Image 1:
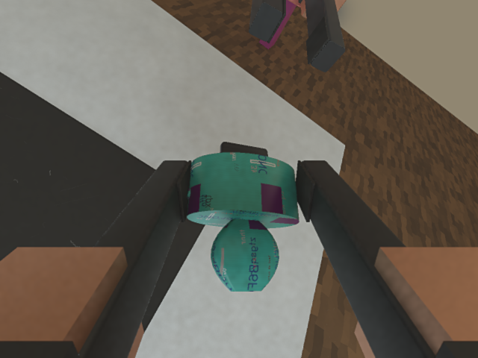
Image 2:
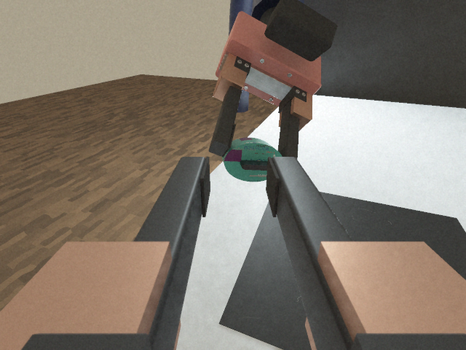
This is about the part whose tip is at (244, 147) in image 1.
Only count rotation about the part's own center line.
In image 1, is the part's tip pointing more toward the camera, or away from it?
away
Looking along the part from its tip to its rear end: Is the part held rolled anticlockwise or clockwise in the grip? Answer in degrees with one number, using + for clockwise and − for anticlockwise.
-19
